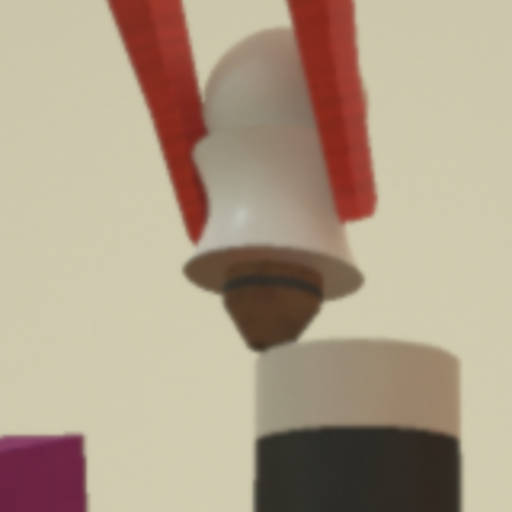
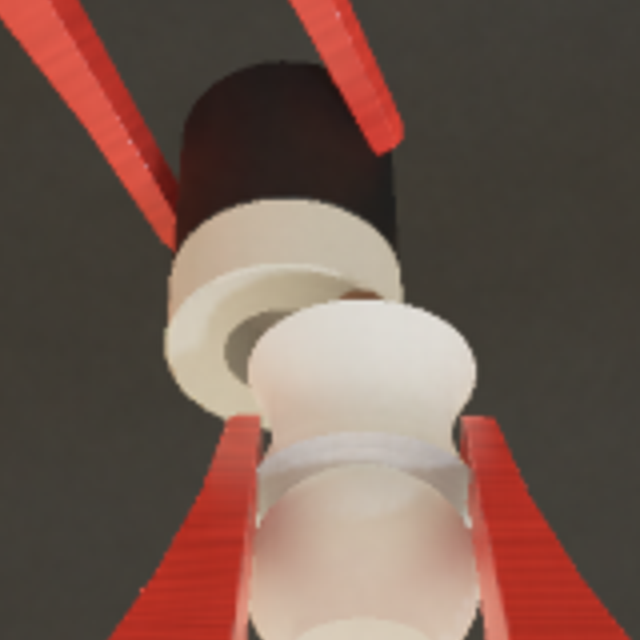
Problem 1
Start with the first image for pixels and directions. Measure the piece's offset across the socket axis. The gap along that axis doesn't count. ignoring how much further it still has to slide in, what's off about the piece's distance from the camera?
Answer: it's too close
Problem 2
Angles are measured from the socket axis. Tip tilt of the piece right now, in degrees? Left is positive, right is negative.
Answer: +3°
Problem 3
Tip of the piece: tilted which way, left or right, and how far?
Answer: 3° to the left
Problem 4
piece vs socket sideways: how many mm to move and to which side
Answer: 10.8 mm, right
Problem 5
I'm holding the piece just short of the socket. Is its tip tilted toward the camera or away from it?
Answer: Toward the camera.
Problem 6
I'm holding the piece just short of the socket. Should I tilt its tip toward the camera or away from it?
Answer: Away from the camera.
